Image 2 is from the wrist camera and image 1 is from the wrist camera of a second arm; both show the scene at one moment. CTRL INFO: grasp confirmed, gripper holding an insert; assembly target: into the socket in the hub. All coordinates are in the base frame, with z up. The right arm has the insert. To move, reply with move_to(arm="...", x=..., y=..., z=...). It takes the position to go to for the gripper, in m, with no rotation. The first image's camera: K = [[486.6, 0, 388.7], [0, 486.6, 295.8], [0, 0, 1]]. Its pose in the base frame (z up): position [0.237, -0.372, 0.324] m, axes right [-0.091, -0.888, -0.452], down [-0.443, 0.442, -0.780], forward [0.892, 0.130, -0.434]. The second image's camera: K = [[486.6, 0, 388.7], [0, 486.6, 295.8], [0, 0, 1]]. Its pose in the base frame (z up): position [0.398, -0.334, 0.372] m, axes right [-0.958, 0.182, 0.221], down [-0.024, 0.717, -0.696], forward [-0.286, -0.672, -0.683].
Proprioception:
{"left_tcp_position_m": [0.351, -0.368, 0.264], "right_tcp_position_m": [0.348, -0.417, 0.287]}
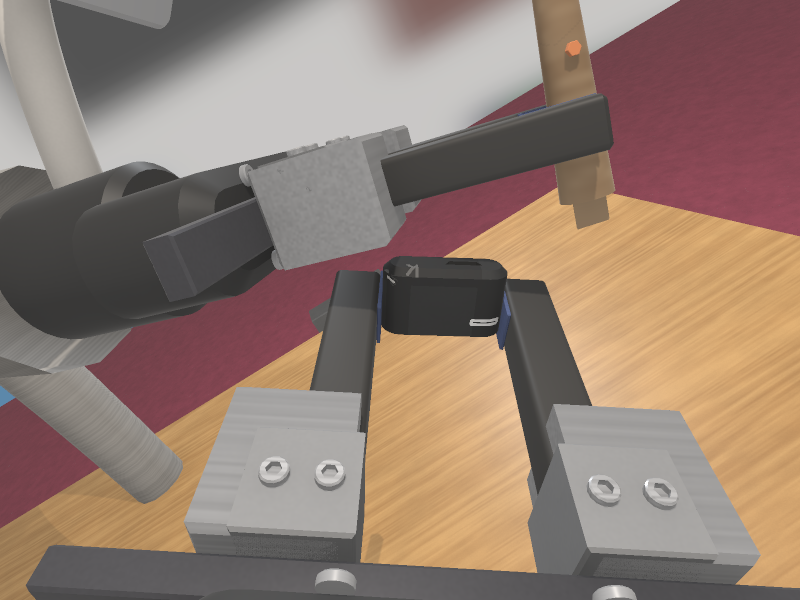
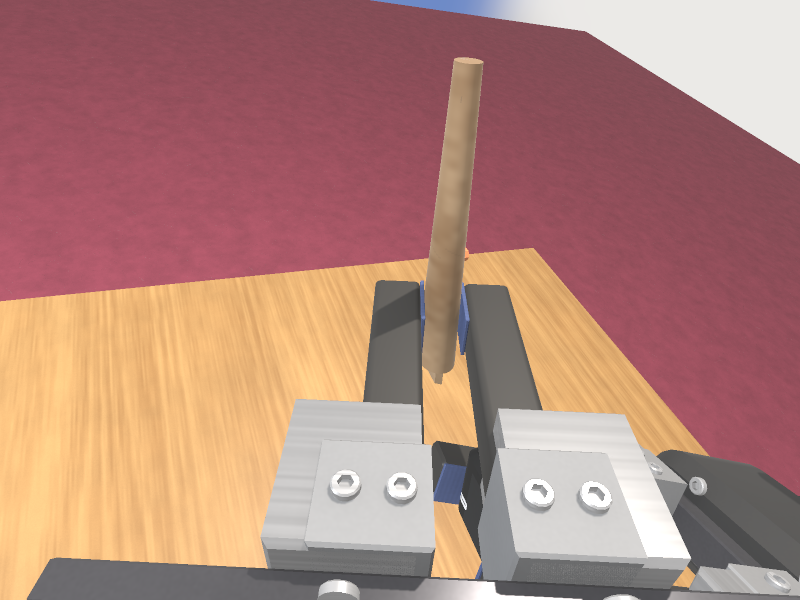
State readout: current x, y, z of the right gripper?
[0.348, -0.417, 0.287]

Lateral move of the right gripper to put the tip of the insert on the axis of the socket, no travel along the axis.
move_to(arm="right", x=0.342, y=-0.389, z=0.302)

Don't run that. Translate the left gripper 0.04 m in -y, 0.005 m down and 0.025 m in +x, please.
move_to(arm="left", x=0.376, y=-0.408, z=0.259)
